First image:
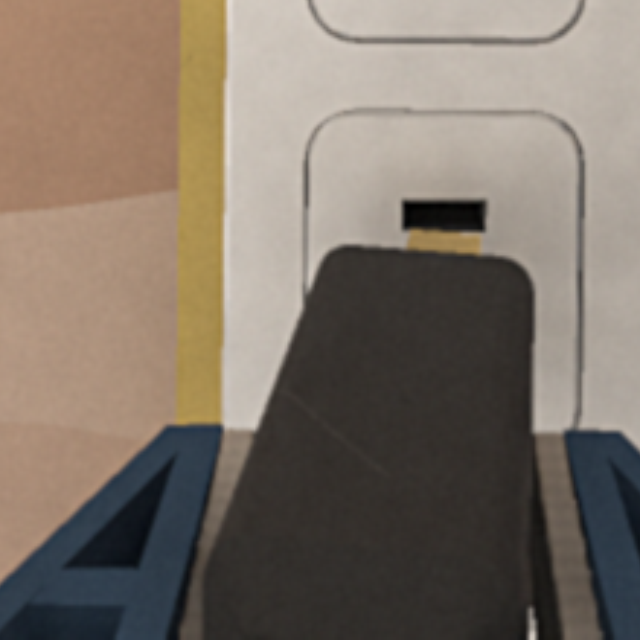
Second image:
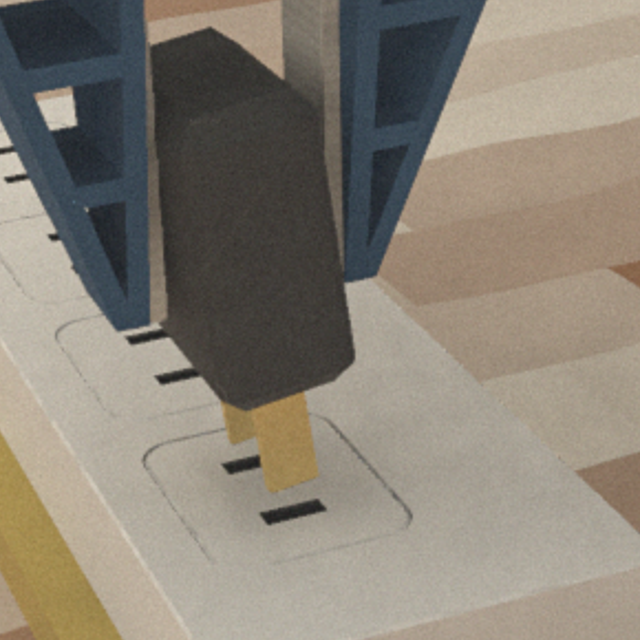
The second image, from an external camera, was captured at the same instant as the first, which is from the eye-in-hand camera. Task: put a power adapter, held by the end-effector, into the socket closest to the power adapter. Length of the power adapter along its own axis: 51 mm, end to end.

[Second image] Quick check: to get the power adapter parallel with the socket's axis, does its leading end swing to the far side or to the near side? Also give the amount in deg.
Near side, 2°
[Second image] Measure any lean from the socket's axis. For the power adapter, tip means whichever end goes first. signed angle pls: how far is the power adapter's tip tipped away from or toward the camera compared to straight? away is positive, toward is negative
+2°
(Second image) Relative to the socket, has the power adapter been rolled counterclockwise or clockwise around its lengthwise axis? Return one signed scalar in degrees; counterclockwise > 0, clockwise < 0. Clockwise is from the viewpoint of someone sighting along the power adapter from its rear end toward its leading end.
0
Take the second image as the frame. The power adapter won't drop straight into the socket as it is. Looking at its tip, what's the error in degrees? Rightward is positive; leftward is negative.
+7°
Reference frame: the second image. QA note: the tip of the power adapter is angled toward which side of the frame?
Right
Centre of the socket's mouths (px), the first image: (443,284)
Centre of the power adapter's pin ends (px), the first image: (445,310)
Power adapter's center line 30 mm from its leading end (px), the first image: (401,558)
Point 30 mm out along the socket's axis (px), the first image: (456,518)
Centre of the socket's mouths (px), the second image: (273,486)
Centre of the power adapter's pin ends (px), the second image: (272,459)
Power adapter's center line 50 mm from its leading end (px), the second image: (203,82)
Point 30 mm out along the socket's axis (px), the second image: (264,266)
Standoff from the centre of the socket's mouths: 3.9 mm
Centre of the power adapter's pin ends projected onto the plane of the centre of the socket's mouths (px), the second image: (273,487)
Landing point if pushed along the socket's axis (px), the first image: (443,286)
